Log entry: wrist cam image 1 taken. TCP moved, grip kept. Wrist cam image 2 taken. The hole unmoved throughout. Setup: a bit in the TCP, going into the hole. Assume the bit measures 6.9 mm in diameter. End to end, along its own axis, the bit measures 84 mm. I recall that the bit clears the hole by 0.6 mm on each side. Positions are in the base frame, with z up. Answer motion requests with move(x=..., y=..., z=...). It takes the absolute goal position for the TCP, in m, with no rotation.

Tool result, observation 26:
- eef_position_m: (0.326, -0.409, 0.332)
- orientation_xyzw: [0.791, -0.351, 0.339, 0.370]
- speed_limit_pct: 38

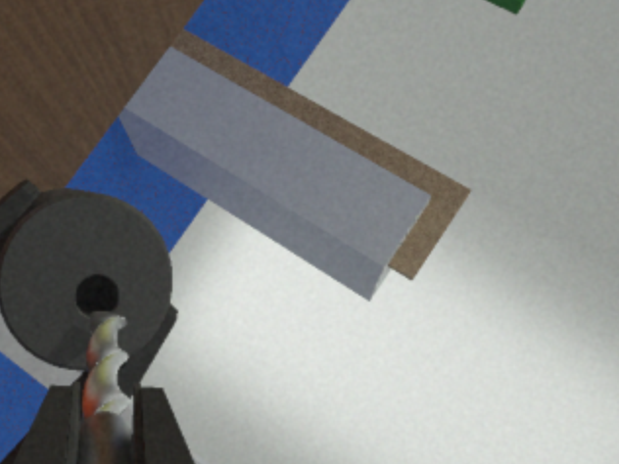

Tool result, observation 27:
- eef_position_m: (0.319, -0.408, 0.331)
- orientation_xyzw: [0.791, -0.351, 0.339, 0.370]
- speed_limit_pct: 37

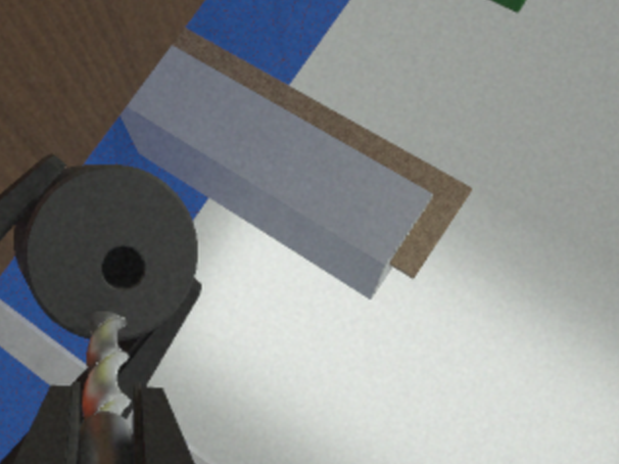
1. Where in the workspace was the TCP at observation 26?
(0.326, -0.409, 0.332)
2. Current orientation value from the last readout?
[0.791, -0.351, 0.339, 0.370]
